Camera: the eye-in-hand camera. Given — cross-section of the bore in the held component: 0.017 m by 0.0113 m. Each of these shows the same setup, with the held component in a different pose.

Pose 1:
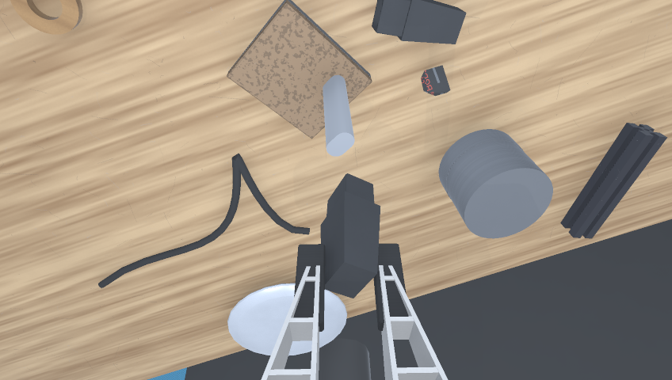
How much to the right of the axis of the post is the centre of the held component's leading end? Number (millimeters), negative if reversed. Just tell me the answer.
2

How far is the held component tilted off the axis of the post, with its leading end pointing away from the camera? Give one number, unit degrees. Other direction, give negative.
1
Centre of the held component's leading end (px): (350, 192)
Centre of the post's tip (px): (340, 144)
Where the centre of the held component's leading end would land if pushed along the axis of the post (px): (346, 160)

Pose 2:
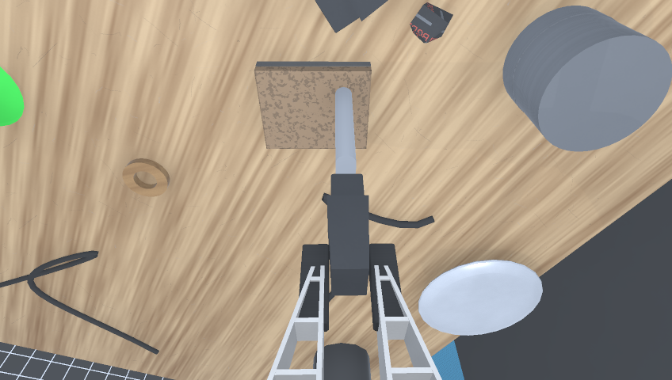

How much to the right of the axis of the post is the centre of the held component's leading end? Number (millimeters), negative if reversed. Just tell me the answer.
0

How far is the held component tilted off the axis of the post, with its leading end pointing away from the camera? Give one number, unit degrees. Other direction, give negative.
0
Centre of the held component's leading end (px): (346, 189)
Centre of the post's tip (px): (345, 167)
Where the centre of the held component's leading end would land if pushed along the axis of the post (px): (345, 167)

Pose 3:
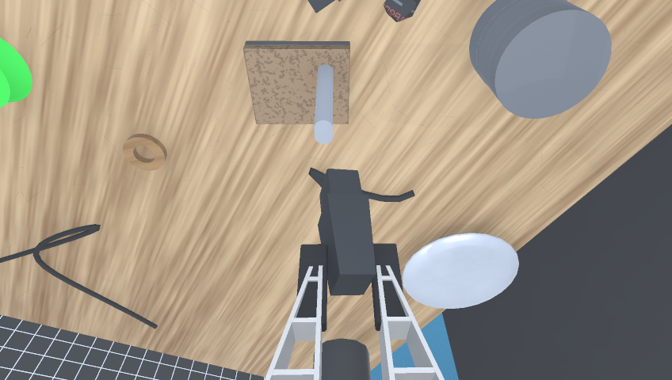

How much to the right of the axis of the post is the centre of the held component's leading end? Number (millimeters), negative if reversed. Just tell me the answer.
7

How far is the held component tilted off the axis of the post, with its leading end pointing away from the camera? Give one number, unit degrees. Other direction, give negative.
-7
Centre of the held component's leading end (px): (338, 183)
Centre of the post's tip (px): (323, 132)
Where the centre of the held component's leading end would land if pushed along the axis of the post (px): (337, 125)

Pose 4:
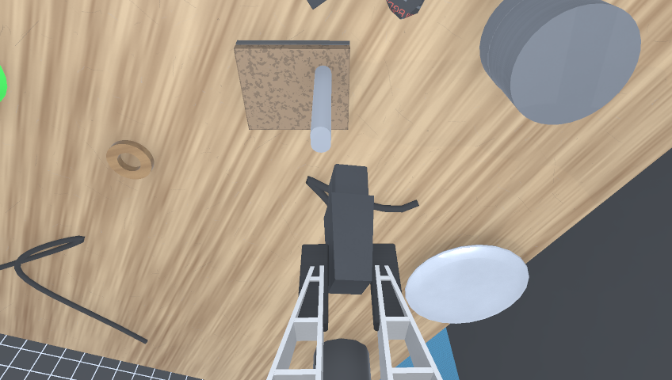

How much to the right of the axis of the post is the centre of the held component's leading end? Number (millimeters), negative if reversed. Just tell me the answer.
12

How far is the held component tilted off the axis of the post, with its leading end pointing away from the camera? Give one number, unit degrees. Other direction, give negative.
-16
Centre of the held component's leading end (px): (347, 177)
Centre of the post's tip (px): (320, 140)
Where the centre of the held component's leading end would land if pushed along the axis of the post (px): (345, 140)

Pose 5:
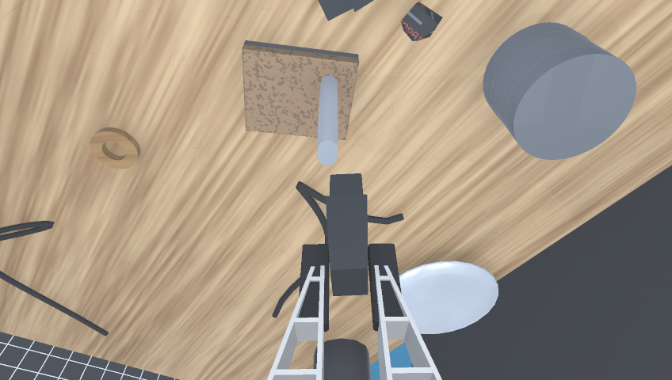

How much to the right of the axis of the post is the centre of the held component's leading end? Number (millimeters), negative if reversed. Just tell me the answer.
9

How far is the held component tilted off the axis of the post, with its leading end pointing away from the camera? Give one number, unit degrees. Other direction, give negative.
0
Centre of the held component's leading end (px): (346, 189)
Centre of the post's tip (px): (327, 153)
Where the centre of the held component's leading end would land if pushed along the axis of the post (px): (345, 159)

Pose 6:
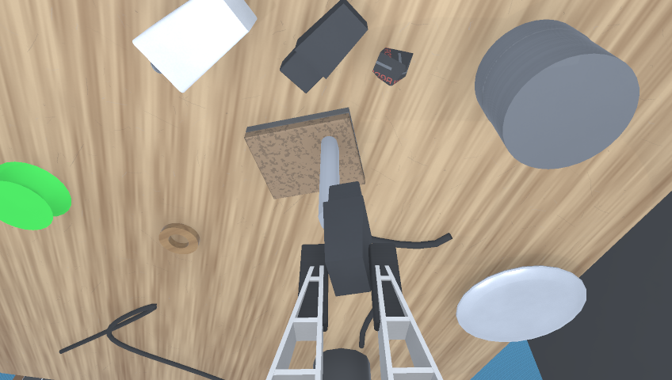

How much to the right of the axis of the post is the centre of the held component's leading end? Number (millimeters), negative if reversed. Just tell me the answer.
9

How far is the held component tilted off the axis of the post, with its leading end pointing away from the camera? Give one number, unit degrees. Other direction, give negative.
11
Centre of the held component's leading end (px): (347, 200)
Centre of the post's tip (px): (329, 221)
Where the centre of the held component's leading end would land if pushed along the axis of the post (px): (347, 190)

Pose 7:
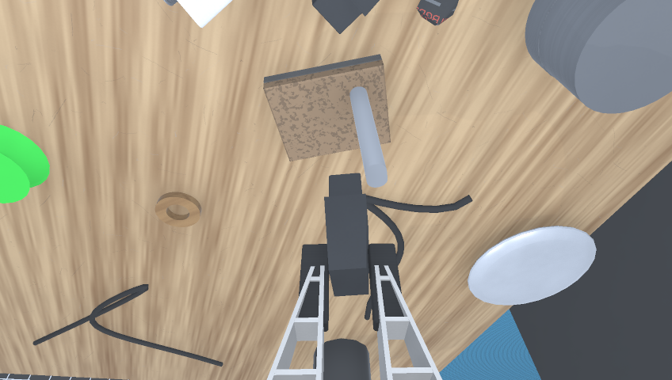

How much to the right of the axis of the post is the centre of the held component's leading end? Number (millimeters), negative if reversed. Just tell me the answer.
-15

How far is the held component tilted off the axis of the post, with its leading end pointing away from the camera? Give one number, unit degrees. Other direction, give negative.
4
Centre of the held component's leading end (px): (346, 189)
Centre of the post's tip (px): (376, 176)
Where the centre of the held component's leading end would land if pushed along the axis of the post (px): (345, 181)

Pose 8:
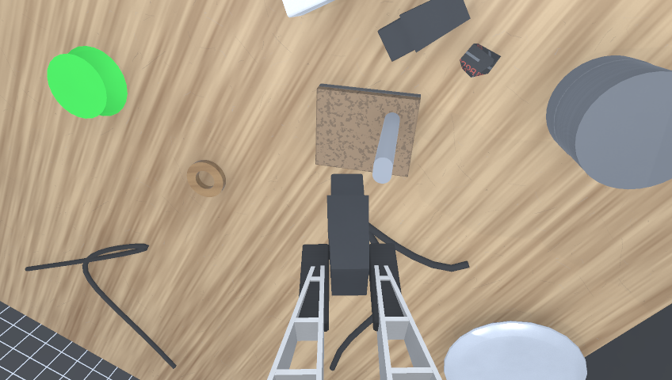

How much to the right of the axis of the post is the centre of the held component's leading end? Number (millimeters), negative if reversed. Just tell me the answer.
-15

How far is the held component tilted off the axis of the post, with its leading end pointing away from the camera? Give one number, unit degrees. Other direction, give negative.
-10
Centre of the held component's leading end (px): (346, 189)
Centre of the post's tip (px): (382, 170)
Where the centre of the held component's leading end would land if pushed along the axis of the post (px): (356, 160)
